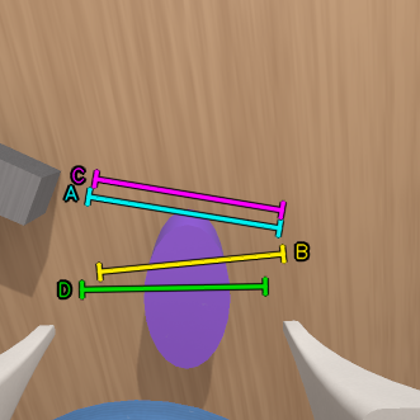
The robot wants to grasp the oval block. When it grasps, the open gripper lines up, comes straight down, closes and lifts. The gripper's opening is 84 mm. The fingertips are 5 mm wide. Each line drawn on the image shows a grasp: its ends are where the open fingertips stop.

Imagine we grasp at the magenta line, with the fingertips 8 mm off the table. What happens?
The fingers miss it, and close on air.
